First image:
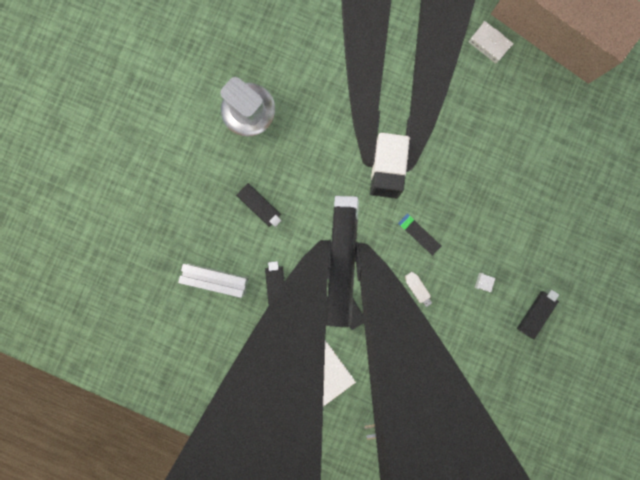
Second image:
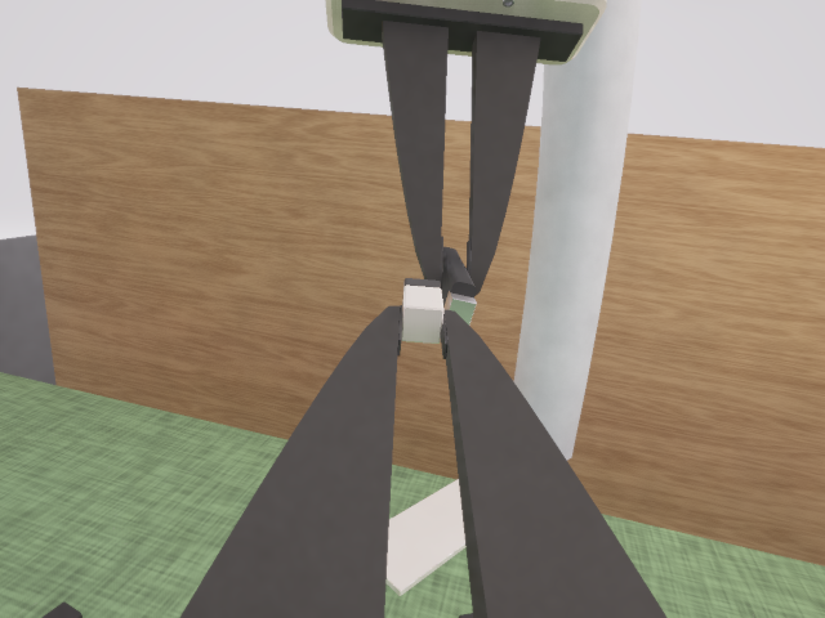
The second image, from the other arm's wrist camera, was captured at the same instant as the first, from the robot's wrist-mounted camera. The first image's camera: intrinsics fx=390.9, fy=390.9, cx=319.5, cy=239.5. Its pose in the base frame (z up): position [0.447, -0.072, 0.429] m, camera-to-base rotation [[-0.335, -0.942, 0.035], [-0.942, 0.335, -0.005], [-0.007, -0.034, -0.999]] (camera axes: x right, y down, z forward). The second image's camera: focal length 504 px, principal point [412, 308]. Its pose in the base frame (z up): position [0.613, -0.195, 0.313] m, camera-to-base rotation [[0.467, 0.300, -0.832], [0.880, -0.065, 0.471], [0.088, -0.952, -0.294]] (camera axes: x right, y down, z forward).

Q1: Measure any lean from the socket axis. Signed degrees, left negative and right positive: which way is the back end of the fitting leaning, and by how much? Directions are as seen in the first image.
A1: +3°

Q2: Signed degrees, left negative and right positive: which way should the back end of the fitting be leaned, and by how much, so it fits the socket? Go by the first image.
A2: -3°

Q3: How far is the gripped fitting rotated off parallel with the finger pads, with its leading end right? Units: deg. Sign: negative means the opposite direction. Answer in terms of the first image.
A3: 0

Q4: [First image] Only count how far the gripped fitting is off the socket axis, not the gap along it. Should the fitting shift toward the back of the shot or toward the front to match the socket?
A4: Toward the front

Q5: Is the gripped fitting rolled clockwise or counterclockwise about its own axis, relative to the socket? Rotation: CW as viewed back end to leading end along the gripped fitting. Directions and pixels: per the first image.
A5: counterclockwise

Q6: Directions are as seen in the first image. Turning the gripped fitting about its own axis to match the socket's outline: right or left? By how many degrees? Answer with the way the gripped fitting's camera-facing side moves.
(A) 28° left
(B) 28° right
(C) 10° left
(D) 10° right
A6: D

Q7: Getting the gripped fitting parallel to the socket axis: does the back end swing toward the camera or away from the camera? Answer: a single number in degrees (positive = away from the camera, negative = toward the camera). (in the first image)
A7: -3

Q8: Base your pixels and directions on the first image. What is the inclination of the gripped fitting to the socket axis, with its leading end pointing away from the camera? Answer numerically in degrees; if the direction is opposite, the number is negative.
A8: -3

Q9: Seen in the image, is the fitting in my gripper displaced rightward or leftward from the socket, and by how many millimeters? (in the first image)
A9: Leftward, 16.3 mm

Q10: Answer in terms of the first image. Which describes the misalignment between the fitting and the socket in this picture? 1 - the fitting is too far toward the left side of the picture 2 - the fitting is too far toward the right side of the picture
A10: 1
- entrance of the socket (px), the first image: [386, 193]
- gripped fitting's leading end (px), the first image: [347, 199]
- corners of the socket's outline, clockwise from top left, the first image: [376, 188], [400, 191], [395, 198], [372, 195]
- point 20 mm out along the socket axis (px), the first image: [381, 239]
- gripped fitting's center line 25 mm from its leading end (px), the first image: [343, 255]
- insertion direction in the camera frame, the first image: [0.13, -0.98, 0.18]
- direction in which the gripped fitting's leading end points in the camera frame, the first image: [0.08, -0.99, 0.13]
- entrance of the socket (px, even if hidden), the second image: [420, 295]
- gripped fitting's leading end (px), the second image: [460, 312]
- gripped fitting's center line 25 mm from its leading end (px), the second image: [451, 288]
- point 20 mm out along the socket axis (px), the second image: [420, 274]
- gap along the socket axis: 2.7 mm
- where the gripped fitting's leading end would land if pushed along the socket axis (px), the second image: [461, 315]
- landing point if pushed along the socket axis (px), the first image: [348, 193]
